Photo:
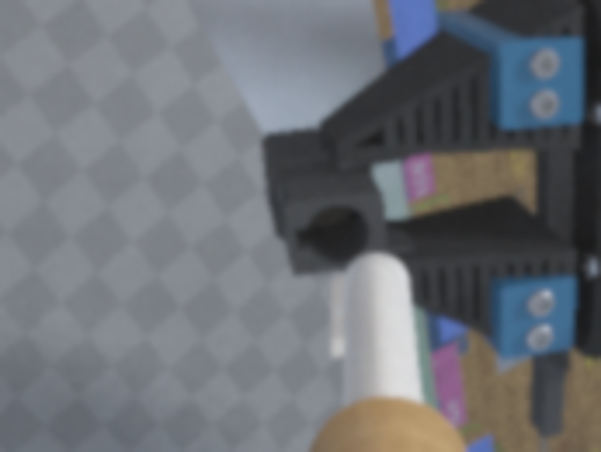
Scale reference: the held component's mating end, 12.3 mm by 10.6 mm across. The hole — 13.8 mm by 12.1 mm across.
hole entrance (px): (337, 234)
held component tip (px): (375, 277)
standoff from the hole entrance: 2.40 cm
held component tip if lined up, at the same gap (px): (357, 287)
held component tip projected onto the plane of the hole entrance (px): (353, 225)
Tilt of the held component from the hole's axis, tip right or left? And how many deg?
right, 8°
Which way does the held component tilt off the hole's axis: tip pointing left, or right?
right
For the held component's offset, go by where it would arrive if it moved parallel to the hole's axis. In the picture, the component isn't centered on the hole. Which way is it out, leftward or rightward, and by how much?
Rightward, 3.4 mm
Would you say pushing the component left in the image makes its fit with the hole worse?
No
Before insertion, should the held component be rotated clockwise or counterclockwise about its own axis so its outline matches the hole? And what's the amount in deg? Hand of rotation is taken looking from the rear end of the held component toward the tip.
0°
